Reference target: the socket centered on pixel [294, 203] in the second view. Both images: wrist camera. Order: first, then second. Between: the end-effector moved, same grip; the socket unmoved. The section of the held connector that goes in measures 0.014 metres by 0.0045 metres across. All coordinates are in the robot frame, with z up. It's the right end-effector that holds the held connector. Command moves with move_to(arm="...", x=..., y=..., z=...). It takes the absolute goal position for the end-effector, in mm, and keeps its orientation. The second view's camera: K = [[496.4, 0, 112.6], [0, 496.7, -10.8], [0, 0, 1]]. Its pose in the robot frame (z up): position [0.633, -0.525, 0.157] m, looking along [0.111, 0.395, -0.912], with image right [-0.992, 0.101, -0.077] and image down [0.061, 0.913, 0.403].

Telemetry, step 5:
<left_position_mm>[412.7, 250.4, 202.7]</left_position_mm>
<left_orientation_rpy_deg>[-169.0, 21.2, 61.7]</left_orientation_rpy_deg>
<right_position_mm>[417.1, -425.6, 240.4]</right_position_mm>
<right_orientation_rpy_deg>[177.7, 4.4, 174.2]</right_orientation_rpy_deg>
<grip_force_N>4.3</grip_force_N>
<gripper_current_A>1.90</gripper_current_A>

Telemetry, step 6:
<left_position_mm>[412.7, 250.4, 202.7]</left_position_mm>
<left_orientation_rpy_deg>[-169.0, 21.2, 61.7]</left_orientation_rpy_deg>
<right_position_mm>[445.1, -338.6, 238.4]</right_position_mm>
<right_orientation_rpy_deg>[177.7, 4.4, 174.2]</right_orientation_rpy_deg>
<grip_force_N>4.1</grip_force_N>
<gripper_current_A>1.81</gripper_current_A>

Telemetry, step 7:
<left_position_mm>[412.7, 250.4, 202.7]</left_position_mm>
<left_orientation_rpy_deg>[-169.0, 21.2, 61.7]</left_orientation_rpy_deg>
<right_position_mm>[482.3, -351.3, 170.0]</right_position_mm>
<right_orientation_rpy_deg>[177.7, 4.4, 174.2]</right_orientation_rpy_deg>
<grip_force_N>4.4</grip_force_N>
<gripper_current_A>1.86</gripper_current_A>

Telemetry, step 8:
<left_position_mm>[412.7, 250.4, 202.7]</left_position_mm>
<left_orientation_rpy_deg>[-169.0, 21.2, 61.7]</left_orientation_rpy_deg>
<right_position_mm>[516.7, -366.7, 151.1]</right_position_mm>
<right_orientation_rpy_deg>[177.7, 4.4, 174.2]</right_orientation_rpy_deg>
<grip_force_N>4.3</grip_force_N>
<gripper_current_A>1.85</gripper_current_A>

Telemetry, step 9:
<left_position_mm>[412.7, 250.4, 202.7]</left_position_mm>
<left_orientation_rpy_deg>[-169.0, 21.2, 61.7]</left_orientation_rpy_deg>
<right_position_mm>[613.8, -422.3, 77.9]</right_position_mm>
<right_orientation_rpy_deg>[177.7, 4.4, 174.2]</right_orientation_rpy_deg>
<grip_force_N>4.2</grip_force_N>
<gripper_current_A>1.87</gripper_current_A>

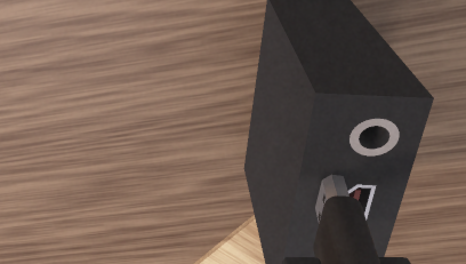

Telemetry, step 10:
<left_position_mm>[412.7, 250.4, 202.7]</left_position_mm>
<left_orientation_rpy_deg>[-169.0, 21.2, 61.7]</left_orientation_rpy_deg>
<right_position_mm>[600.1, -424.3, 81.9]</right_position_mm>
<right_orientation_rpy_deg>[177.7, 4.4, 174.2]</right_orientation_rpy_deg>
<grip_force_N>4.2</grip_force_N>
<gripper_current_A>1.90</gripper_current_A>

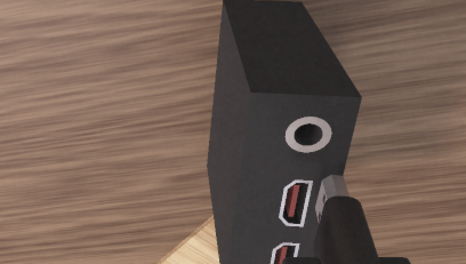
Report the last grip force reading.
4.2 N

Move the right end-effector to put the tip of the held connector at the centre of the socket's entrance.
move_to(arm="right", x=606.6, y=-416.6, z=77.4)

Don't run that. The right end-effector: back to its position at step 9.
move_to(arm="right", x=613.8, y=-422.3, z=77.9)
